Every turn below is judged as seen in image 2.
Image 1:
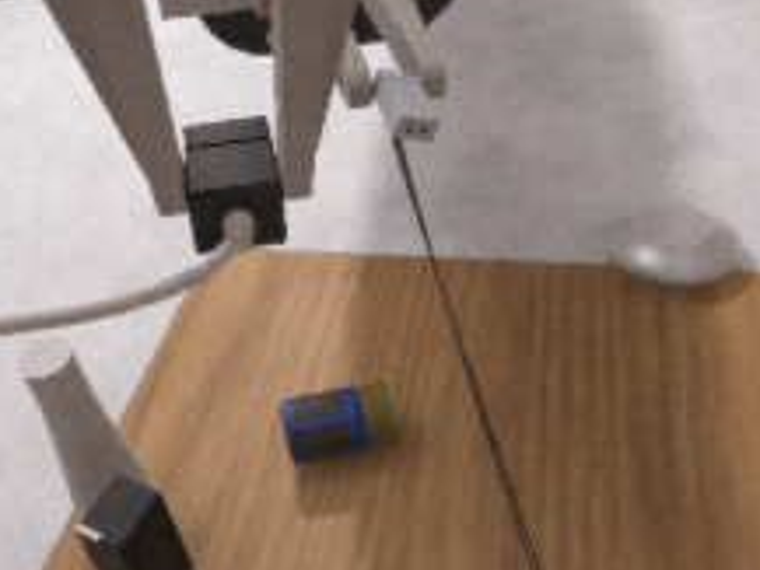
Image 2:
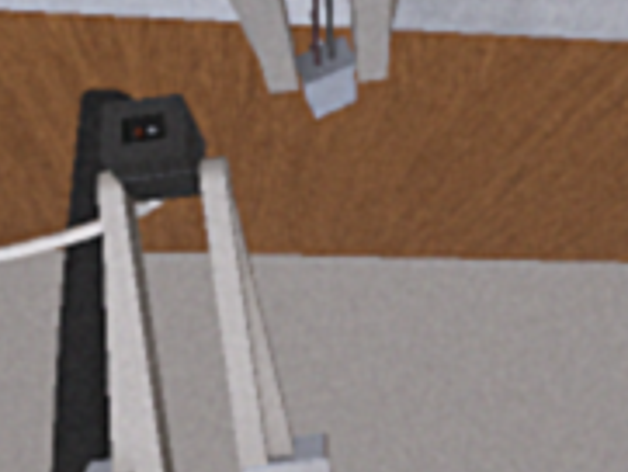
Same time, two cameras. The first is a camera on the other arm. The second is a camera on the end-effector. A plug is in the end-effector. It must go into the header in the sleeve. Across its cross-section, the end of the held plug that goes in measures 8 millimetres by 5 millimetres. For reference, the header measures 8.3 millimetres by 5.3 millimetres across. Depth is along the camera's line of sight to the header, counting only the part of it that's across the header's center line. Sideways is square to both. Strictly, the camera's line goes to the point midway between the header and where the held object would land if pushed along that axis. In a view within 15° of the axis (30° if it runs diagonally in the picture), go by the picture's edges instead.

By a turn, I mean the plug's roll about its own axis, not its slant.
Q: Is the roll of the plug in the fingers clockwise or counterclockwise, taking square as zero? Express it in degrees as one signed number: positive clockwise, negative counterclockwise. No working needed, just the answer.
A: -18
